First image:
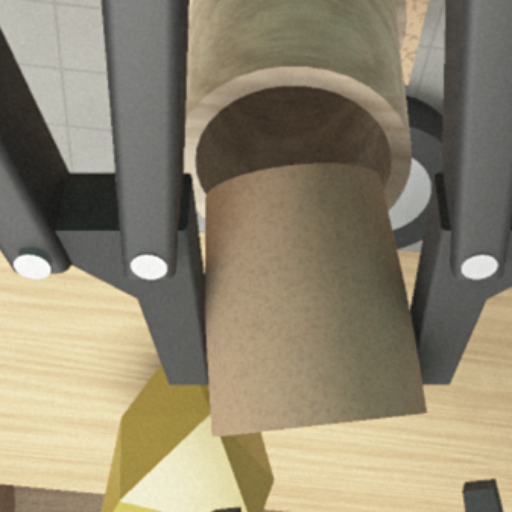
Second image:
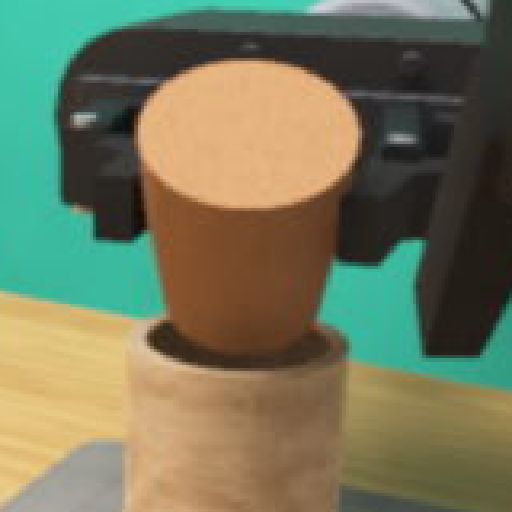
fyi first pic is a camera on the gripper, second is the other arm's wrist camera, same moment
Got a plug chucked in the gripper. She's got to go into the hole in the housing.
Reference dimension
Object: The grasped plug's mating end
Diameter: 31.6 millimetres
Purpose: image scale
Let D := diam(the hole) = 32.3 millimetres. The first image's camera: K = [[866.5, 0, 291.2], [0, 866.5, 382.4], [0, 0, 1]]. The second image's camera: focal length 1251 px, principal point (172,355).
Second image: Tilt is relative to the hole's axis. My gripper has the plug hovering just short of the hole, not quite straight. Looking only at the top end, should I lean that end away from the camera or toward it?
Away from the camera.

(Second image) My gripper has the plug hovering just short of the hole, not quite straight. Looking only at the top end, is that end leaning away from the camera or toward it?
Toward the camera.

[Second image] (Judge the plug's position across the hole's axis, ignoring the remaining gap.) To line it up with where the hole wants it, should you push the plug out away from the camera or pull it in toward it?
Pull in

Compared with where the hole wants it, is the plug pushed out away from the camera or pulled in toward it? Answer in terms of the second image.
Pushed out
